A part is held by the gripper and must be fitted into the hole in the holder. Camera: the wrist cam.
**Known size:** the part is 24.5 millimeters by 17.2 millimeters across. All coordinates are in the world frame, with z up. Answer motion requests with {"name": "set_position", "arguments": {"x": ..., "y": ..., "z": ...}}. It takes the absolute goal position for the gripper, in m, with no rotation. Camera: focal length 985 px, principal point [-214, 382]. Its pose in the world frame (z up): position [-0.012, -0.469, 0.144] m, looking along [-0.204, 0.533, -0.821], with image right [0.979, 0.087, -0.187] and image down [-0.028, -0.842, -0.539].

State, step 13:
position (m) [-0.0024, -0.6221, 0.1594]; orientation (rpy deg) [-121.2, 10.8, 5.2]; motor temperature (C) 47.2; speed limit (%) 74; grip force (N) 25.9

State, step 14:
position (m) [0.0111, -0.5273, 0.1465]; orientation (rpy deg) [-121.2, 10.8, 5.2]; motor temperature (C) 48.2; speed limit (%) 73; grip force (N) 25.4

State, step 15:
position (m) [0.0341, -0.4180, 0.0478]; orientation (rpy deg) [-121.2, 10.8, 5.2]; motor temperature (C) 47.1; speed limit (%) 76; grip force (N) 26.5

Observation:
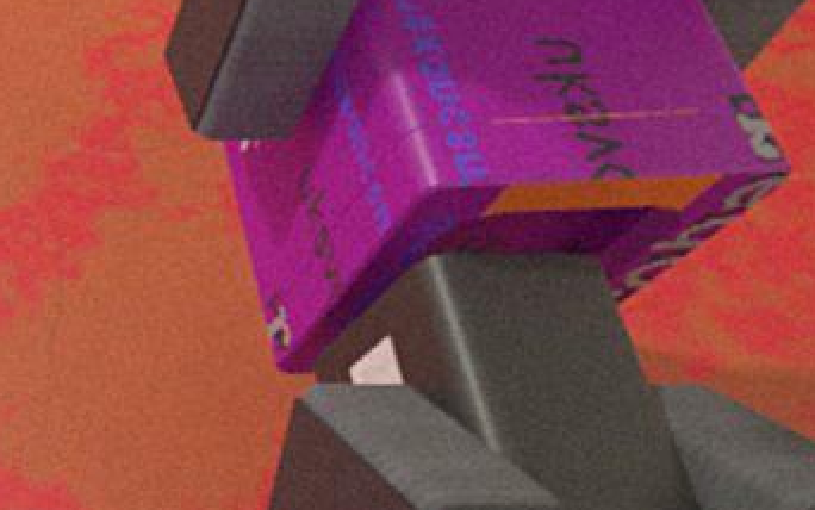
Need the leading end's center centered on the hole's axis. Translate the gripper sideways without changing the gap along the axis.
{"name": "set_position", "arguments": {"x": 0.0396, "y": -0.4177, "z": 0.0478}}

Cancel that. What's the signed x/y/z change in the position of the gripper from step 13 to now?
[0.0365, 0.2041, -0.1116]
